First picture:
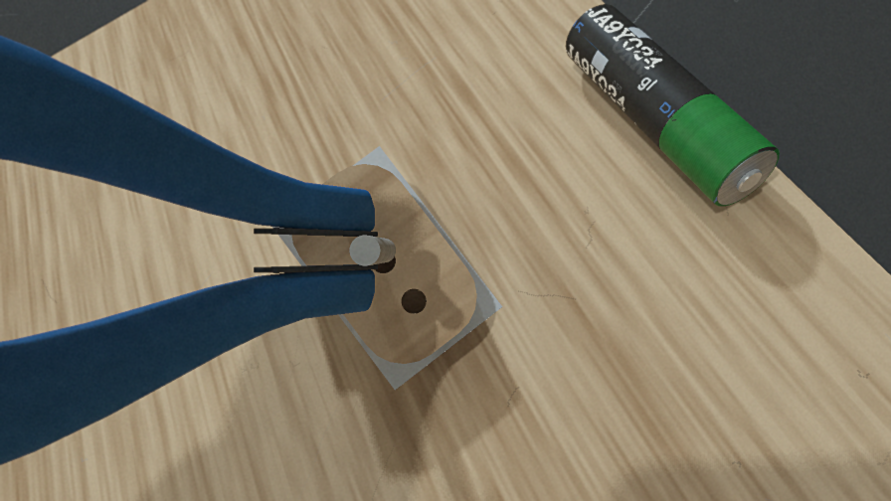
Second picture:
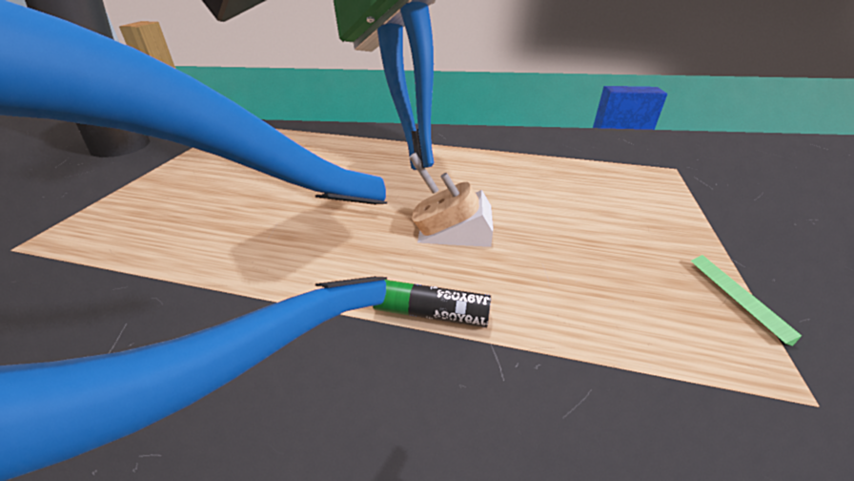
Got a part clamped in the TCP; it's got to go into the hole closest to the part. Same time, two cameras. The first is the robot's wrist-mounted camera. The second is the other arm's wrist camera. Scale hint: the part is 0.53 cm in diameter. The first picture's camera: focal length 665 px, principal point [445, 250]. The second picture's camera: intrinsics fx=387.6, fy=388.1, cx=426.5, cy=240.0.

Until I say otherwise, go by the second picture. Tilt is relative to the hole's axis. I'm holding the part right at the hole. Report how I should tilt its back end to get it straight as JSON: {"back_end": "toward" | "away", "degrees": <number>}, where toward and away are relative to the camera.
{"back_end": "toward", "degrees": 5.6}

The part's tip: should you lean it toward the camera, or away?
away

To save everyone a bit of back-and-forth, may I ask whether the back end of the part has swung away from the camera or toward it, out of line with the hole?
Away

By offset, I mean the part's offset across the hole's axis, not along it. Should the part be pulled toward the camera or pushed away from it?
pushed
